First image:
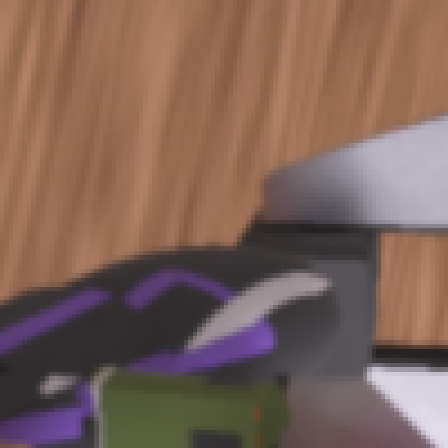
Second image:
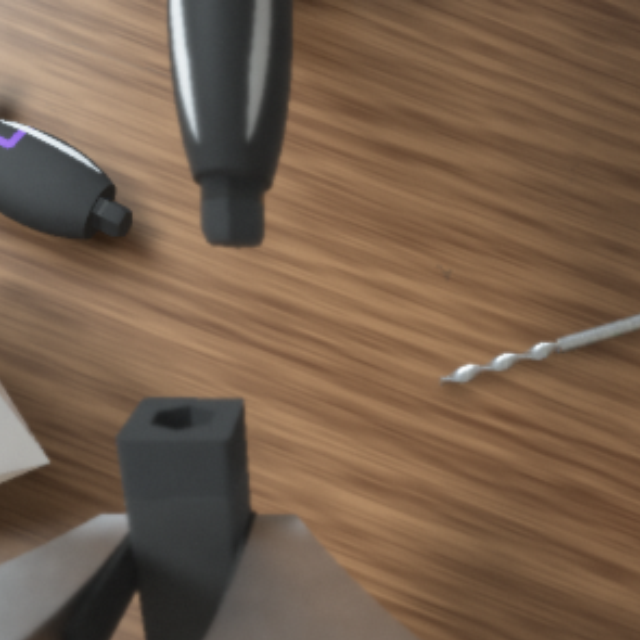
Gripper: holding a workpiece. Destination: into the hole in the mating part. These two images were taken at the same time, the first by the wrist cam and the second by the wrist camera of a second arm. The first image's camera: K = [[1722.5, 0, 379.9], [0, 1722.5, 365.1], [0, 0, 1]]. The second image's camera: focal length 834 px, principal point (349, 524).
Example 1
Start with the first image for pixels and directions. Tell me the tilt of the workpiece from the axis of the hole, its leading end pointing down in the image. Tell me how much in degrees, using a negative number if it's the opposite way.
1
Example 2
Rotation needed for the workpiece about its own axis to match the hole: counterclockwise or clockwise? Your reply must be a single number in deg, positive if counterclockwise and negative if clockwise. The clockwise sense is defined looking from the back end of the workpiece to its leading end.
0
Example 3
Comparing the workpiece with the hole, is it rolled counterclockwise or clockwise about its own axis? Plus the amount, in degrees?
0°
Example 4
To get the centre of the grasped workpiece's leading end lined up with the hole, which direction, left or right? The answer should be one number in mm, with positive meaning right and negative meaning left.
-1.6
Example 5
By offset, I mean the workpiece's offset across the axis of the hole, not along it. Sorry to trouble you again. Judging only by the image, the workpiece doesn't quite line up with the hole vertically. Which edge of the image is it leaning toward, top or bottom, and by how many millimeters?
Top, 7.9 mm
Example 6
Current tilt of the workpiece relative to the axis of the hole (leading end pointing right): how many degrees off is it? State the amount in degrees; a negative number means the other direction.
17
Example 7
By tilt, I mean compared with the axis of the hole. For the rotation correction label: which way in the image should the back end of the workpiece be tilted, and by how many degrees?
Right, 17°
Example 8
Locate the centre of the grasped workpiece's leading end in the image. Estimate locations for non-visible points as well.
(292, 288)
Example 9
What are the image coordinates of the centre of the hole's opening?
(294, 324)
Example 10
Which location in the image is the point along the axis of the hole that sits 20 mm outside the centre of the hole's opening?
(276, 374)
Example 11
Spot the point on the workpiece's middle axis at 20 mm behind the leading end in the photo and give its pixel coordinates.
(192, 333)
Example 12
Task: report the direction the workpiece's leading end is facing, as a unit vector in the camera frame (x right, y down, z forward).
[0.33, -0.21, 0.92]
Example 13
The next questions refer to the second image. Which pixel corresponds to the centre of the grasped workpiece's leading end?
(233, 244)
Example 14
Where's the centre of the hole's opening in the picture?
(183, 417)
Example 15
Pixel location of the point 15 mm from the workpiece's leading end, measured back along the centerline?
(232, 96)
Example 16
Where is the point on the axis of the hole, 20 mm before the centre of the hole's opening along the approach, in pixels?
(165, 249)
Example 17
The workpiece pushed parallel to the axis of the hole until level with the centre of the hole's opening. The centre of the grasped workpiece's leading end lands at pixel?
(245, 422)
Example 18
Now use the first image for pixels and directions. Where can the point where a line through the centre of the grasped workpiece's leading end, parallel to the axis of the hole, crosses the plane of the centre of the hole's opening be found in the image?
(309, 246)
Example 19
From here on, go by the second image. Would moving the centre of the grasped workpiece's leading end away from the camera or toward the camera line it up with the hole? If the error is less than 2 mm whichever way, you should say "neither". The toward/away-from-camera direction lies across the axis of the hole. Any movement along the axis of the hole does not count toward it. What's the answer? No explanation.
Away
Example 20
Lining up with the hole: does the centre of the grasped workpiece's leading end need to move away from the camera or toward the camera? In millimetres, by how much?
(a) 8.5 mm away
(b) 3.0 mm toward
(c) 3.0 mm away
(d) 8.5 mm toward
c
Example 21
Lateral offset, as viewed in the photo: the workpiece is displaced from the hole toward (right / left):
Right
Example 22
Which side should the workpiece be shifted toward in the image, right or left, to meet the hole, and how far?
Left, 7.5 mm
